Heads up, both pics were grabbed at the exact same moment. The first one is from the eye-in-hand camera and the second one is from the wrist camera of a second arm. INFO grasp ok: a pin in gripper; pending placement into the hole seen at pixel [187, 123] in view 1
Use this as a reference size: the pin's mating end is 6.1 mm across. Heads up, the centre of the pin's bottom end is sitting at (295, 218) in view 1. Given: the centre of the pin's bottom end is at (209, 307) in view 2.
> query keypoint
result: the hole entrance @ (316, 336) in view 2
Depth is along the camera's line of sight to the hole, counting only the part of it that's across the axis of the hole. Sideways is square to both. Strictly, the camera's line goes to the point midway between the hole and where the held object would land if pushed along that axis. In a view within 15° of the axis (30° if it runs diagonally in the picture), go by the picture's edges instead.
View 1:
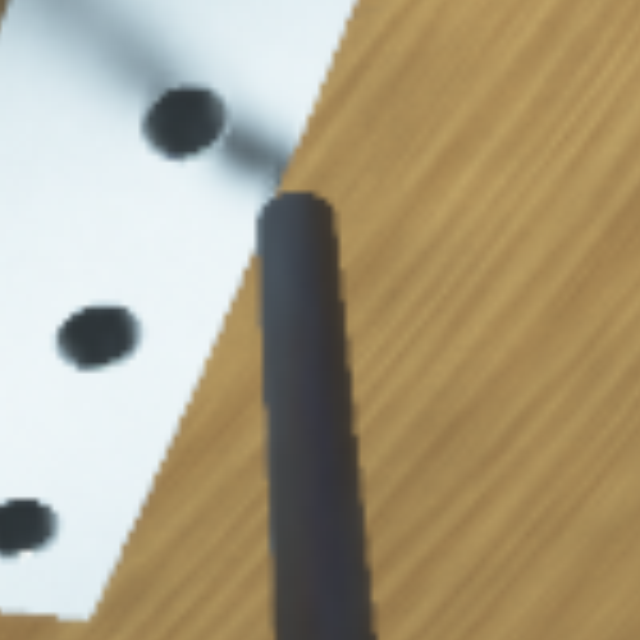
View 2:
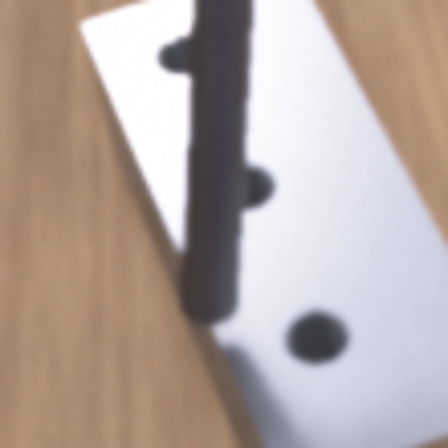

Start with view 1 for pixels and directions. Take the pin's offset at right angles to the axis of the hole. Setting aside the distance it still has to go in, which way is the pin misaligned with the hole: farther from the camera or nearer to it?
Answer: Farther
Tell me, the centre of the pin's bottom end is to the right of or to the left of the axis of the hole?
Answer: Right
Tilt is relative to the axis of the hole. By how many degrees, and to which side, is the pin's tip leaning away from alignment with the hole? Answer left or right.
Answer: 15 degrees, right
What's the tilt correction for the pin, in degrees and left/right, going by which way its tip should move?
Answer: 15° left
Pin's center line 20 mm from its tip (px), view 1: (307, 380)
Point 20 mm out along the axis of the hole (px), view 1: (257, 256)
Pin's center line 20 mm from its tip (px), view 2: (216, 151)
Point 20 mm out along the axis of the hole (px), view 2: (303, 217)
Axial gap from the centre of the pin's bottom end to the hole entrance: 4.4 mm
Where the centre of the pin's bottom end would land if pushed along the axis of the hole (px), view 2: (213, 332)
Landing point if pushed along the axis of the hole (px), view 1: (280, 190)
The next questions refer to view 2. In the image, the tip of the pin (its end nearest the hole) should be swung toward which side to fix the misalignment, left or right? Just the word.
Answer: right
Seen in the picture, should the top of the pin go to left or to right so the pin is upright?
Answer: left
